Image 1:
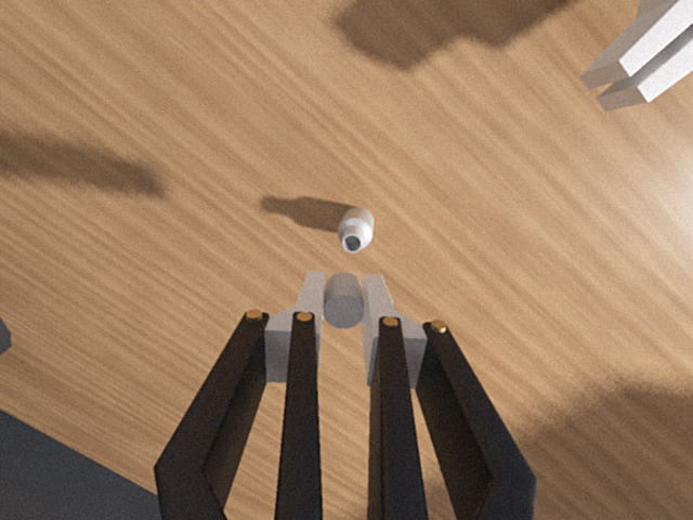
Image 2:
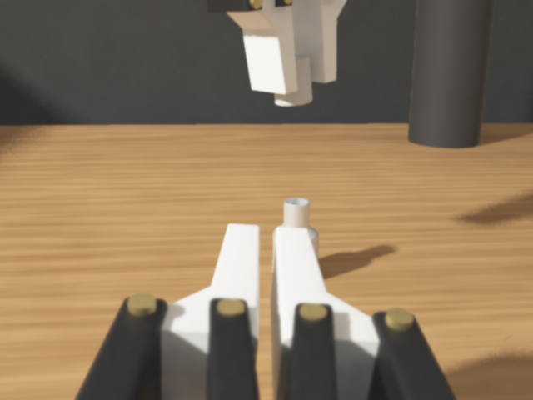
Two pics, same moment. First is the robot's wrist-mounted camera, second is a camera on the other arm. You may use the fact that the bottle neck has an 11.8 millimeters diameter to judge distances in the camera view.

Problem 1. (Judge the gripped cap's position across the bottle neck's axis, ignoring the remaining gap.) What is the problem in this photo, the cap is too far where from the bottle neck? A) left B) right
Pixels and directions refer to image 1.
B
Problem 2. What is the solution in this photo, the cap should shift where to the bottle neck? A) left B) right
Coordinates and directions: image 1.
A
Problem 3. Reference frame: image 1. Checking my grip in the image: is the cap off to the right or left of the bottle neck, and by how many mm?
Right, 1 mm
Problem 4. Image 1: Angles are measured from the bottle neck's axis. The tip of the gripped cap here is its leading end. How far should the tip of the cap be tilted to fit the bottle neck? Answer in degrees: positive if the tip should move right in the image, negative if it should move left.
+8°
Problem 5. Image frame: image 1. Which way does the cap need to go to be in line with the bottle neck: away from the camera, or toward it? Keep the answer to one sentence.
It needs to go toward the camera.
